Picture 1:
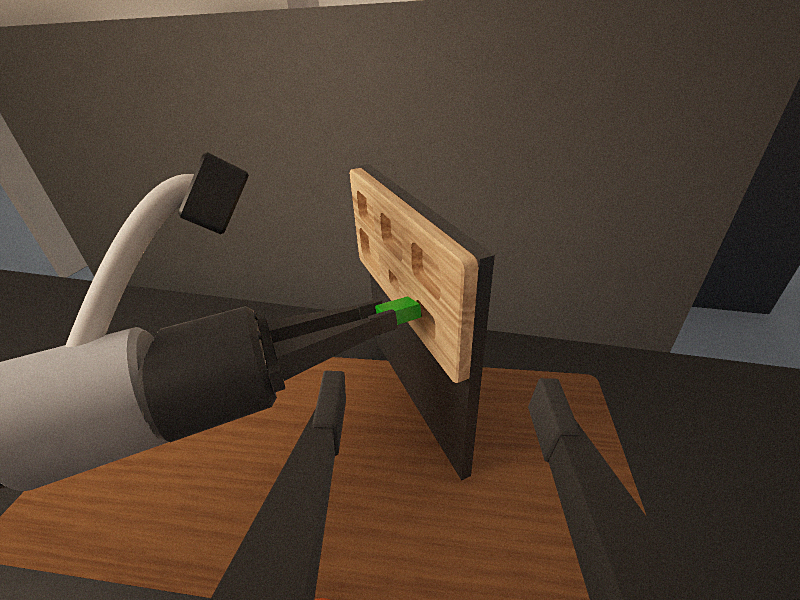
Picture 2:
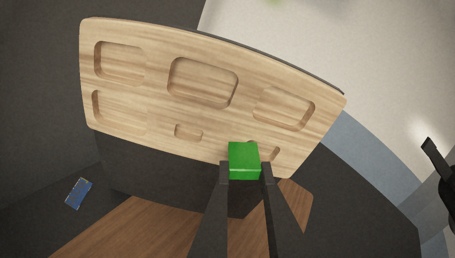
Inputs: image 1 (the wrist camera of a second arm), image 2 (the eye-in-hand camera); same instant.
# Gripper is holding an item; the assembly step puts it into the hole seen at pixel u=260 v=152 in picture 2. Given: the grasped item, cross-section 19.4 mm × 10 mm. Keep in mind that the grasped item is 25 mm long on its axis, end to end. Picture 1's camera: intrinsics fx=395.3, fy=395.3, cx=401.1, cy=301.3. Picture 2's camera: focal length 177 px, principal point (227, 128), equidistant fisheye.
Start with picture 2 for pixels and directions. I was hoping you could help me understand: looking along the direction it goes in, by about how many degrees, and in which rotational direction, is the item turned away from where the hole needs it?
15.7° counterclockwise
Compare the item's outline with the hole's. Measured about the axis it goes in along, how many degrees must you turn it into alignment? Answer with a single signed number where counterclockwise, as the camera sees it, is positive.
-15.7 degrees
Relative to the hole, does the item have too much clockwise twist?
No.
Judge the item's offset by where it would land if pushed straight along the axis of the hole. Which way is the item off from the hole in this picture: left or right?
left
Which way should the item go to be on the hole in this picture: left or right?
right
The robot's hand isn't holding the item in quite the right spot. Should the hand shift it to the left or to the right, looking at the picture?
It should shift it to the right.
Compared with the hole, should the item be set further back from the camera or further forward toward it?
Further back
